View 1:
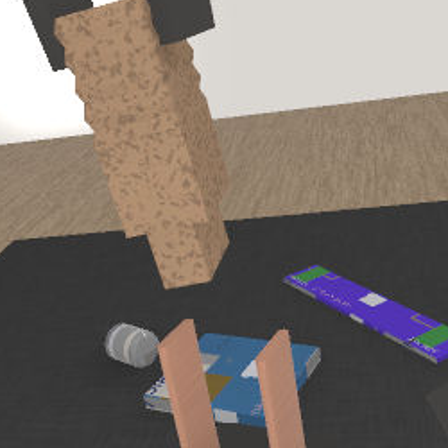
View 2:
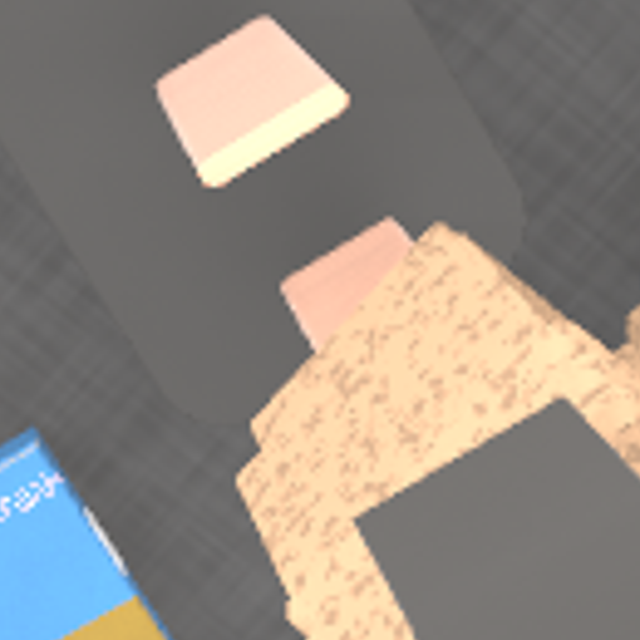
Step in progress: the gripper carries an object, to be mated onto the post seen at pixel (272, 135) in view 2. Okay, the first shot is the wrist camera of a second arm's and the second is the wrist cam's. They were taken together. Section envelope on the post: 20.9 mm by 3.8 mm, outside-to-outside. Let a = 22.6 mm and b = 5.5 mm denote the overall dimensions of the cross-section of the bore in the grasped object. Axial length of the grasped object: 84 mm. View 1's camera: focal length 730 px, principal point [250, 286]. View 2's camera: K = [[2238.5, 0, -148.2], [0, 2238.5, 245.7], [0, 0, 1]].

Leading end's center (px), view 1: [198, 264]
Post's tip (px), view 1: [272, 344]
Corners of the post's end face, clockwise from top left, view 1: [279, 329], [289, 330], [264, 362], [253, 360]
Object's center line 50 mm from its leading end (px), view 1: [152, 117]
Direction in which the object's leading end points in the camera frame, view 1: [0.25, 0.89, 0.39]
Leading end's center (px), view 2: [389, 362]
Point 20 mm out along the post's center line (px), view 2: [295, 166]
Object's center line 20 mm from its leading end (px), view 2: [436, 429]
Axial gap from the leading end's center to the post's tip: 26.3 mm
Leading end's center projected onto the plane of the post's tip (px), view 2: [351, 305]
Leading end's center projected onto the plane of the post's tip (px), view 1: [212, 333]
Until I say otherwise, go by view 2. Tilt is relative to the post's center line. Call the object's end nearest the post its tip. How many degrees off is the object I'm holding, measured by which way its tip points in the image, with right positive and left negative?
-4°
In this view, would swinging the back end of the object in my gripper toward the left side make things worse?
No
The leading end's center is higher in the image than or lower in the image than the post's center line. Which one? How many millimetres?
Lower, 22.0 mm
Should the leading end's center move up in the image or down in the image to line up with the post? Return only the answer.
Up
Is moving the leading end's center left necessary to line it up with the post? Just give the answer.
Yes
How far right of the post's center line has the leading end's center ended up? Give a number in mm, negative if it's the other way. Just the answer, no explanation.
+11.1
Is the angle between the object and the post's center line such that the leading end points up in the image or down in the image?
Up
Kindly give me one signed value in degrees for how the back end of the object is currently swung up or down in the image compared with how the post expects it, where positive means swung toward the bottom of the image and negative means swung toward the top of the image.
+5°
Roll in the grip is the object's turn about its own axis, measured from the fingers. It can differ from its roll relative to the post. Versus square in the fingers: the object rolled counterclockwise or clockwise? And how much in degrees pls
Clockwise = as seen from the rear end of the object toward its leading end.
Counterclockwise, 18°
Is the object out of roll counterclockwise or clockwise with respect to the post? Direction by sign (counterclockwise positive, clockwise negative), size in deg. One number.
+18
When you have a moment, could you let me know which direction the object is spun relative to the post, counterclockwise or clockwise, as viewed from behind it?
Counterclockwise
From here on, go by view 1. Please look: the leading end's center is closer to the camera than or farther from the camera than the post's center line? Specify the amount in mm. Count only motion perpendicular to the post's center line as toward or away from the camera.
Farther, 15.5 mm
